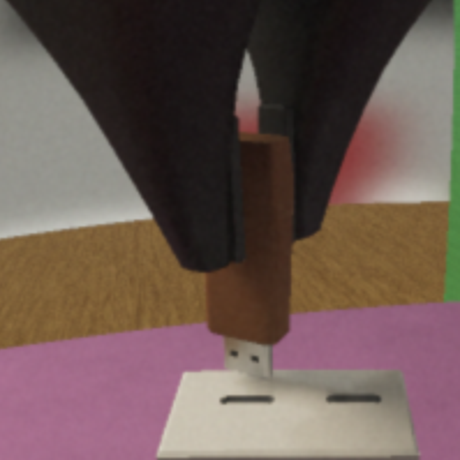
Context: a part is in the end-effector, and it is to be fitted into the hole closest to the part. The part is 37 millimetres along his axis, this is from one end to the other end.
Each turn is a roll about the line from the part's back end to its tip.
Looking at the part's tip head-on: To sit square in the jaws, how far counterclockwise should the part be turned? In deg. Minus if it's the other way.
18

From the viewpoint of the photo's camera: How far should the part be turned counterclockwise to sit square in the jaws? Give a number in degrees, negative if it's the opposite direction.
-18

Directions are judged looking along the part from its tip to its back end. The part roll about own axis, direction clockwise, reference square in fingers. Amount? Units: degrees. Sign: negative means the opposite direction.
18
